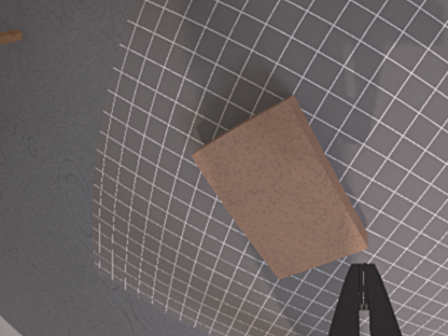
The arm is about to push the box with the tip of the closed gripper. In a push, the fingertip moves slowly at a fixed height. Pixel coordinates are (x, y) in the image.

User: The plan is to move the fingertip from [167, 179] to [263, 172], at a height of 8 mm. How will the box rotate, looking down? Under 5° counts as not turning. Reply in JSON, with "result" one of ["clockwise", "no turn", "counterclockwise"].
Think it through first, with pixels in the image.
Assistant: In the image, it goes mostly right.
The center of mass is at [283, 197].
The push's line passes above the center of mass.
Pushing right, above the center of mass, turns it clockwise.
Answer: {"result": "clockwise"}
